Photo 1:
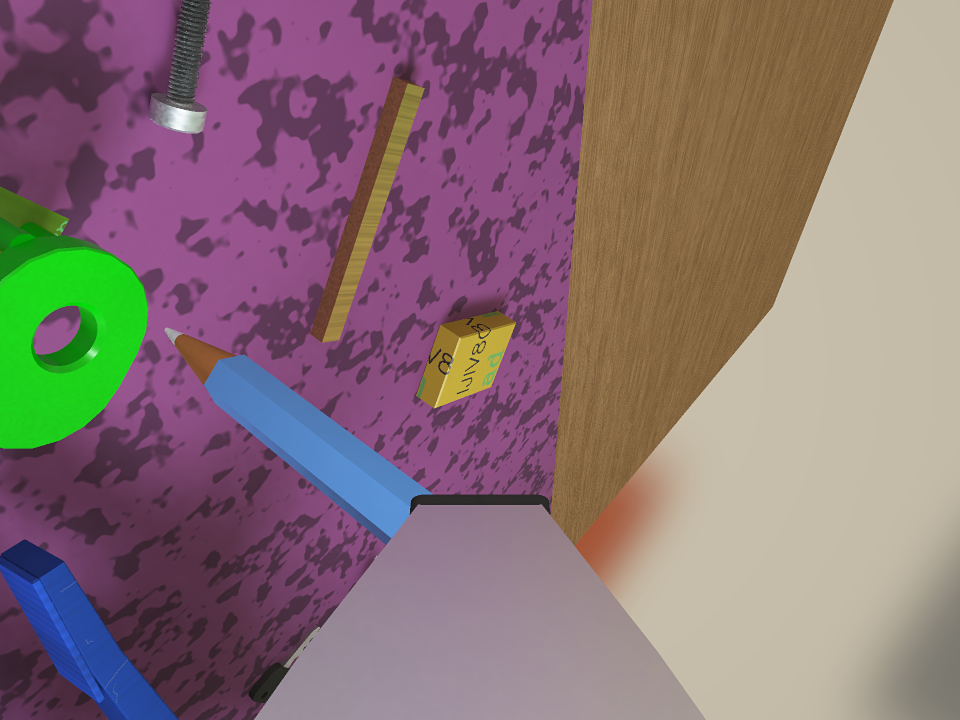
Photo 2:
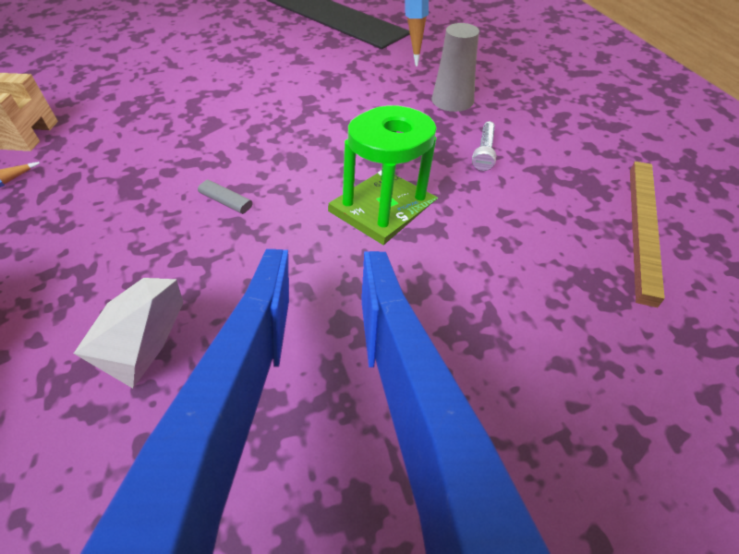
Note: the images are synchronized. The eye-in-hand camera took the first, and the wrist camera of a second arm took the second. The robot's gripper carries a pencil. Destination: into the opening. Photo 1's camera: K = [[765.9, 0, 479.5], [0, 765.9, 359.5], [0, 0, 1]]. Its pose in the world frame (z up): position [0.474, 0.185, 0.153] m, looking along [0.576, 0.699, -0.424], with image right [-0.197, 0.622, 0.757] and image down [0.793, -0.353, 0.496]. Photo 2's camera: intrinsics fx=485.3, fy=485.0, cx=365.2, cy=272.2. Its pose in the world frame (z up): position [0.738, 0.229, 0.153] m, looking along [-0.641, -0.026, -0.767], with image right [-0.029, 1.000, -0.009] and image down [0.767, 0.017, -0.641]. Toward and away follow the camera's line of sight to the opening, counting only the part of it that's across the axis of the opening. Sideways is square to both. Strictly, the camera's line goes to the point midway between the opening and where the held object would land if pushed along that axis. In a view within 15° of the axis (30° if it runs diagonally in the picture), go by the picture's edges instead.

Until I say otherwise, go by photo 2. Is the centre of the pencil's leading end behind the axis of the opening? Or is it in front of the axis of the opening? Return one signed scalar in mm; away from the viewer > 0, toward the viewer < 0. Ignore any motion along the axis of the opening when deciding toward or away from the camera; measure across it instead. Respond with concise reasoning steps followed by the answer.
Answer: Photo 2: leading end at (416, 65), opening at (398, 124)
Photo 1: leading end at (167, 329), opening at (70, 338)
Let g be the gap along the axis, d the offset away from photo 2's camera, and s the offset to the right in photo 2
s ≈ 4.4 mm
In photo 2 it looks 22.8 mm out along the axis: 0.88 g + 0.47 d - 0.01 s = 22.8
In photo 1 it looks 10.3 mm out along the axis: 0.64 g - 0.57 d + 0.51 s = 10.3
Solving: g = 20.9 mm, d = 9.4 mm
Answer: 9.4
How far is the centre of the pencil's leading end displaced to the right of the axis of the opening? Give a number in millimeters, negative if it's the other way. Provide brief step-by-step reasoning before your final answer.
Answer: Leading end at (416, 65), opening at (398, 124)
Gap along the axis ≈ 20.9 mm
Pushed straight in, it lands at (409, 114)
Its miss has a component of 10.5 px to the right
Scale that way ≈ 2.39 px/mm
Offset = 10.5 / 2.39 = 4.4 mm
Answer: 4.4
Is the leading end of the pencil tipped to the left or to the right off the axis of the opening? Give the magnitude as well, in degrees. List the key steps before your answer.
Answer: Leading end at (416, 65)
20 mm back along its center line: (416, 10)
If it were straight, that would be at (424, 10)
The difference has a component of 7.5 px to the left
At about 2.74 px/mm, that's 7.5 / 2.74 = 2.7 mm
Its rear end leans asin(2.7 / 20) = 8° that way, so its leading end points to the right
Answer: 8 degrees right
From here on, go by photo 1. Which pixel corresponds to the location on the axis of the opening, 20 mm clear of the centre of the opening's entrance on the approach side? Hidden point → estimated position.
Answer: (141, 385)
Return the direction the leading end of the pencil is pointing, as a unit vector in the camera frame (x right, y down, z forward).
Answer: [-0.73, -0.43, 0.53]
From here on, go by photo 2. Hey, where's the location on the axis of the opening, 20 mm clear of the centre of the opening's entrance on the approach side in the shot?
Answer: (403, 76)
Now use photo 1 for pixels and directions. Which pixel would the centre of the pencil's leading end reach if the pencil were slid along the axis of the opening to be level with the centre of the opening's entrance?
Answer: (90, 283)
